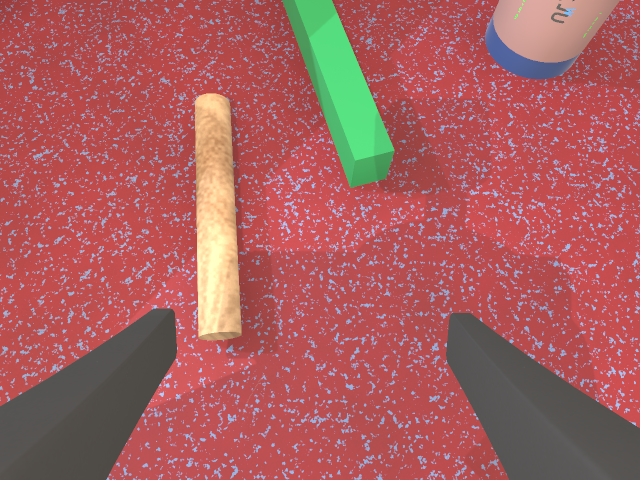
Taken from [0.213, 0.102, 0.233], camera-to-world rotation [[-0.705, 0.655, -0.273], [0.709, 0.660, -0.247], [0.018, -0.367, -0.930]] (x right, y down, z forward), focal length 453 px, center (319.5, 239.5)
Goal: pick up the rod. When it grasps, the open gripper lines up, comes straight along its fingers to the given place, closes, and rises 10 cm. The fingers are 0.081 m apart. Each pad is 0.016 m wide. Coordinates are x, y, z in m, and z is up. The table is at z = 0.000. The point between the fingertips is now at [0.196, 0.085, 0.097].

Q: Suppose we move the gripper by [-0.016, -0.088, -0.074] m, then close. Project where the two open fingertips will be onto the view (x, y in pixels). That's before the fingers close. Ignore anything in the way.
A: [132, 212] and [292, 215]

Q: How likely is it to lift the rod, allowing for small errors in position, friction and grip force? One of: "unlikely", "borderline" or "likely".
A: unlikely

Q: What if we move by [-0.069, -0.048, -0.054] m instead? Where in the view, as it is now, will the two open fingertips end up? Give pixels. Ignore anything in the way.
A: [257, 177] and [427, 180]

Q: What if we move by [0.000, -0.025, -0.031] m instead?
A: [157, 300] and [373, 303]

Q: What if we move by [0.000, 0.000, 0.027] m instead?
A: [144, 311] and [479, 316]

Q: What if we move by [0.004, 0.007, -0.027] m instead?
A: [201, 367] and [433, 370]

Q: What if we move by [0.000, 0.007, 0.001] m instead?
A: [190, 349] and [467, 352]

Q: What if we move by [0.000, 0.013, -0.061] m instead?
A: [236, 380] and [431, 383]

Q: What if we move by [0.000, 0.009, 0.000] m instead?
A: [196, 355] and [472, 358]
